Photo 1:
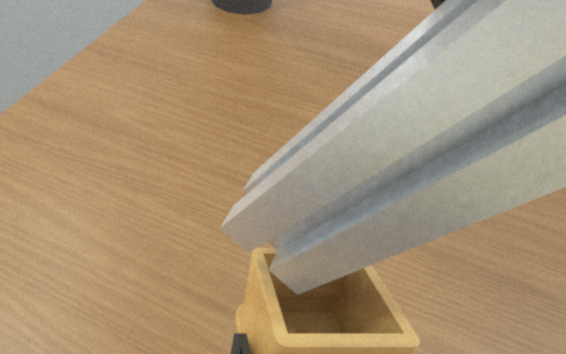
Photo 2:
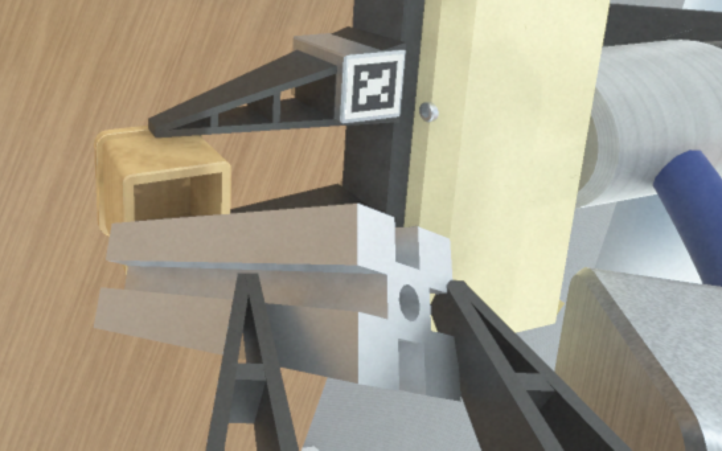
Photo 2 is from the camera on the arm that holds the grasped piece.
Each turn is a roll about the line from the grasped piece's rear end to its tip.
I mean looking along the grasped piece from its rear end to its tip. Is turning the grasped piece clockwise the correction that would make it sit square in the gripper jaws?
No

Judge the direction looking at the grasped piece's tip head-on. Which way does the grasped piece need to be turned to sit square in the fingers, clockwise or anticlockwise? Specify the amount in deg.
Clockwise, 9 deg

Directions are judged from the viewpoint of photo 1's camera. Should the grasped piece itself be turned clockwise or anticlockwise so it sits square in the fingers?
Anticlockwise

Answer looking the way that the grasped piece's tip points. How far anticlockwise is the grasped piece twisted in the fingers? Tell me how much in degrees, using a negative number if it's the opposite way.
-9
